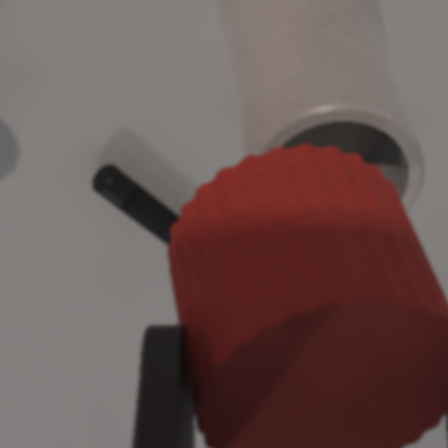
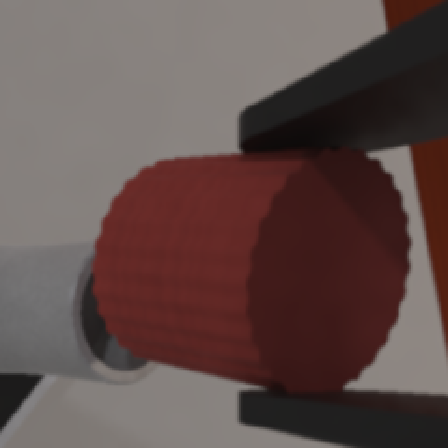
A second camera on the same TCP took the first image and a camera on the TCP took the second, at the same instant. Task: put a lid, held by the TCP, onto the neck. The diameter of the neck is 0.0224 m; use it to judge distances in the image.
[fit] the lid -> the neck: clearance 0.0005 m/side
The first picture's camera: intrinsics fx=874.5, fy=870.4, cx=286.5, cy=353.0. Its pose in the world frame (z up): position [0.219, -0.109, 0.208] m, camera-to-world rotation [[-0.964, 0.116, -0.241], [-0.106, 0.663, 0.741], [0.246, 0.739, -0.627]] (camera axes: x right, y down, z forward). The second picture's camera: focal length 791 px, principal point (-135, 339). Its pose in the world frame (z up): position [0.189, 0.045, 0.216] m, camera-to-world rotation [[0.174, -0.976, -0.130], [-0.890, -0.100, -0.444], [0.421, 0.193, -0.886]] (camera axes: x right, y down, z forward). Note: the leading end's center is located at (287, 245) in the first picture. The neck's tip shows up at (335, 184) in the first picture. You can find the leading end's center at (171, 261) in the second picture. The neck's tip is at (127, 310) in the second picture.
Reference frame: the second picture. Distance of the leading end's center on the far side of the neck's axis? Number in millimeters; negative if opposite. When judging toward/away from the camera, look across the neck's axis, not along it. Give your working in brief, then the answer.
The second picture: leading end at (171, 261), neck at (127, 310)
The first picture: leading end at (287, 245), neck at (335, 184)
Let g be the gap along the axis, d the offset away from the second picture's camera, and s the offset downward in the second picture
s ≈ -7.0 mm
In the second picture it looks 5.6 mm out along the axis: 0.7 g + 0.71 d + 0.03 s = 5.6
In the first picture it looks 5.6 mm out along the axis: 0.63 g - 0.77 d + 0.14 s = 5.6
Solving: g = 9.3 mm, d = -1.0 mm
So: -1.0

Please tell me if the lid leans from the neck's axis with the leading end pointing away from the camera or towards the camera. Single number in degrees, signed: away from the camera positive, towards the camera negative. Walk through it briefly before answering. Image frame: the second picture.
Leading end at (171, 261)
20 mm back along its center line: (304, 272)
If it were straight, that would be at (307, 254)
The difference has a component of 1.0 px towards the camera
At about 5.59 px/mm, that's 1.0 / 5.59 = 0.2 mm
Its tail end leans asin(0.2 / 20) = 1° that way, so its leading end points away from the camera
So: 1

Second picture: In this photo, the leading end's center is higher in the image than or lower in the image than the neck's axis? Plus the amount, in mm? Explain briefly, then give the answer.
Leading end at (171, 261), neck at (127, 310)
Gap along the axis ≈ 9.2 mm
Pushed straight on, it lands at (122, 264)
Its miss has a component of 46.6 px up in the image
Scale that way ≈ 6.68 px/mm
Offset = 46.6 / 6.68 = 7.0 mm
So: higher, 7.0 mm

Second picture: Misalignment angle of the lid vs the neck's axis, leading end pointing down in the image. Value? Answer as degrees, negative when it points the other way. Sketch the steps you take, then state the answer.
Leading end at (171, 261)
20 mm back along its center line: (304, 272)
If it were straight, that would be at (307, 254)
The difference has a component of 18.7 px down in the image
At about 8.62 px/mm, that's 18.7 / 8.62 = 2.2 mm
Its tail end leans asin(2.2 / 20) = 6° that way, so its leading end points up in the image
So: -6

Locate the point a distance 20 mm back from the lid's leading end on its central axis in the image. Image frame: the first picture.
(327, 372)

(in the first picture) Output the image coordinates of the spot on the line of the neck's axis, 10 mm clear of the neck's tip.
(347, 237)

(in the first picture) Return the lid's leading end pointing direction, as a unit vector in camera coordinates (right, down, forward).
[-0.21, -0.74, 0.64]

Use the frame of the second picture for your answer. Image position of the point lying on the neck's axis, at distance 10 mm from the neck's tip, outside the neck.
(180, 311)

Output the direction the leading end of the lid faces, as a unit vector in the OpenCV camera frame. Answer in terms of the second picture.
[-0.43, -0.15, 0.89]

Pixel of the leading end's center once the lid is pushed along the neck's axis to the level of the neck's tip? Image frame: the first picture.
(280, 196)
